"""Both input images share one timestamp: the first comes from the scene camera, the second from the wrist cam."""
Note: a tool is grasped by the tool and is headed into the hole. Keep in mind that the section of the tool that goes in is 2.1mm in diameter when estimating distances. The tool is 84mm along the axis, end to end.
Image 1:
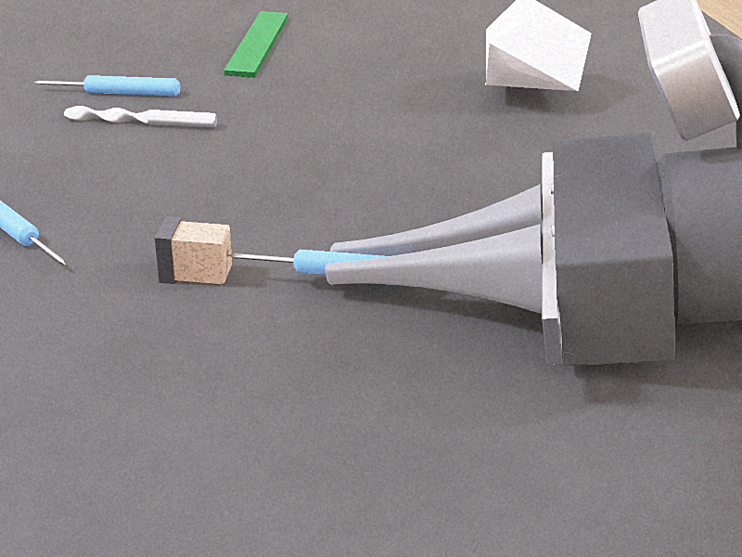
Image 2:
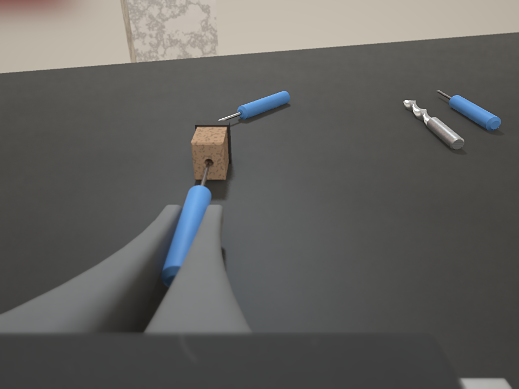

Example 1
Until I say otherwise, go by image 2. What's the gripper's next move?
It's lined up and straight, so guide it straight in.
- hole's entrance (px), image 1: [227, 255]
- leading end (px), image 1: [227, 255]
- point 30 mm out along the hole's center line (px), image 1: [295, 260]
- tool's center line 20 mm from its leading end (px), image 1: [273, 258]
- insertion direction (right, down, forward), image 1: [-0.99, -0.08, 0.09]
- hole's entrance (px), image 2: [208, 163]
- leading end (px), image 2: [208, 163]
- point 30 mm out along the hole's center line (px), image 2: [200, 193]
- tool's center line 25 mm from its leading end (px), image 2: [201, 188]
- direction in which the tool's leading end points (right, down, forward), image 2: [0.00, -0.51, 0.86]
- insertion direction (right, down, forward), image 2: [0.00, -0.51, 0.86]
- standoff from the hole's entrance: 0.2 mm
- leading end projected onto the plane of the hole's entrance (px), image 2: [208, 163]
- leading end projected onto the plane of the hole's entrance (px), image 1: [227, 255]
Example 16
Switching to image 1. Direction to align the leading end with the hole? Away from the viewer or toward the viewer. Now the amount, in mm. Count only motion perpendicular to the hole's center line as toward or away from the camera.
0.1 mm away
